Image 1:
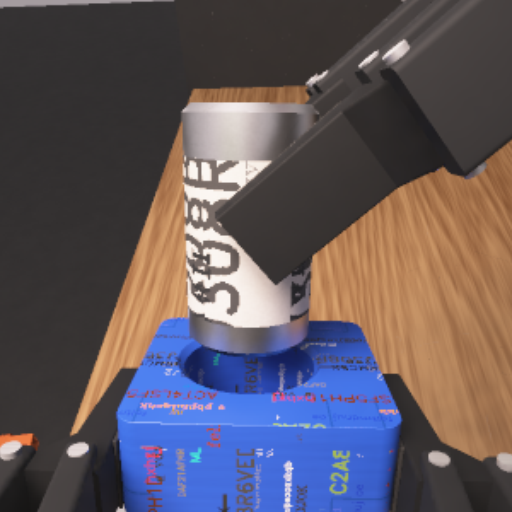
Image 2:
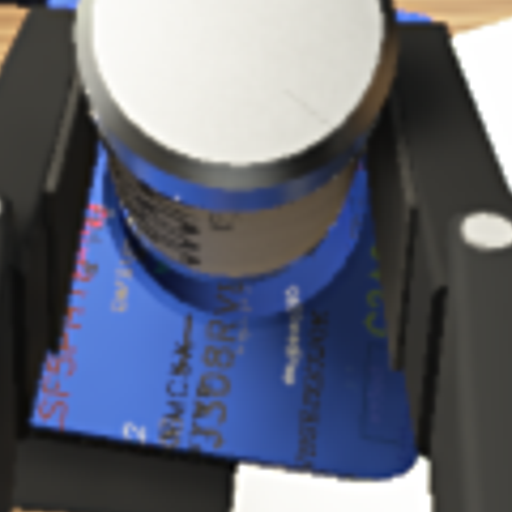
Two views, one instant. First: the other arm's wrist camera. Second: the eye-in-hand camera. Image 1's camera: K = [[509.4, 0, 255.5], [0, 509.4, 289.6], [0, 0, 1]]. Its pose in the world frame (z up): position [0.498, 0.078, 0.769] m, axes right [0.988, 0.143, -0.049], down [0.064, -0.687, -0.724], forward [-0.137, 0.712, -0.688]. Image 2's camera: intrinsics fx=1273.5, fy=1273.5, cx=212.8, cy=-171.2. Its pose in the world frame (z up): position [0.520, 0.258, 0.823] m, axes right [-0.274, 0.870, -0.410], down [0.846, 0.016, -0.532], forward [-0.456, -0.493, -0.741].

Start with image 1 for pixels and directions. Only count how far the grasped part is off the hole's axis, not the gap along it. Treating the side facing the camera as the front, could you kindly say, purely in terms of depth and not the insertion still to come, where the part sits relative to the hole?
In front of it
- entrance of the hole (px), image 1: [249, 357]
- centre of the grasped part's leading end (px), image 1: [248, 334]
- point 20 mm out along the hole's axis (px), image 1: [250, 292]
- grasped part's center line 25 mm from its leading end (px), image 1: [249, 247]
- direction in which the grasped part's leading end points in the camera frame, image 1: [-0.01, 0.95, 0.32]
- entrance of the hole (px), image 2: [240, 182]
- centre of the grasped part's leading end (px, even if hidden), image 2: [231, 165]
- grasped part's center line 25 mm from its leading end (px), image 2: [233, 117]
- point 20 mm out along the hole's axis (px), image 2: [243, 148]
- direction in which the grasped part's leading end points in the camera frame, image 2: [0.00, 0.48, 0.88]
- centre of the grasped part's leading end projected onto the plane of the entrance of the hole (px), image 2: [231, 178]
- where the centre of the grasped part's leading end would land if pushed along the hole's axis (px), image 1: [248, 359]
